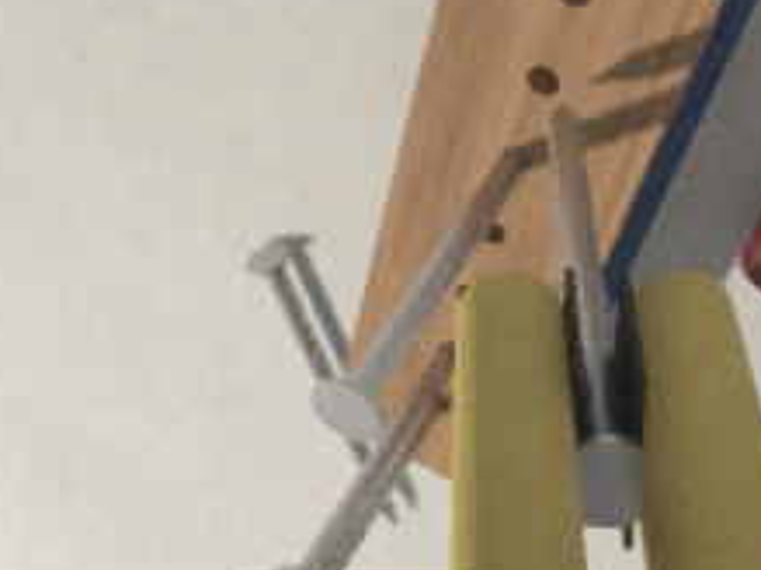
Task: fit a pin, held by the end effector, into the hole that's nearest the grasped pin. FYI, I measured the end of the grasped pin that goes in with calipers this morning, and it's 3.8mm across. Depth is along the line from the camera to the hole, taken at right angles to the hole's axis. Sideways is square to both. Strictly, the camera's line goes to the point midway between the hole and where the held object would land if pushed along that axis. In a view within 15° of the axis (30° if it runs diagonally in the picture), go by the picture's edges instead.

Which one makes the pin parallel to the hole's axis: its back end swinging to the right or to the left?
Left

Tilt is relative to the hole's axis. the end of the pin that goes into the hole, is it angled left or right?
left

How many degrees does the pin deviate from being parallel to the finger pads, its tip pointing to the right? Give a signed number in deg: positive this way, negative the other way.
0.0

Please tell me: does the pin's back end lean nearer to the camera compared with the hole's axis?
Yes

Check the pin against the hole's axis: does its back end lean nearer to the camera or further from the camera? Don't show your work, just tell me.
Nearer

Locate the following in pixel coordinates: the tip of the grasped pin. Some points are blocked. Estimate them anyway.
(561, 105)

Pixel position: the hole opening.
(543, 81)

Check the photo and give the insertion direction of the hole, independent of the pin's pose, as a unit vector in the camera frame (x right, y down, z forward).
[0.41, -0.67, 0.62]

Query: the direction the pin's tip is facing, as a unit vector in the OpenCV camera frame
[0.00, -0.57, 0.82]

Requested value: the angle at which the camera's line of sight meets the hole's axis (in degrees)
40.3

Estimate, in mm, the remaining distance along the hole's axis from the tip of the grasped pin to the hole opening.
3.1 mm

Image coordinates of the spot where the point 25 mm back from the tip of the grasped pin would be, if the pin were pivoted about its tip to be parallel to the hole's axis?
(473, 236)

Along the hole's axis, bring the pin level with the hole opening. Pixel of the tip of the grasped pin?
(571, 90)
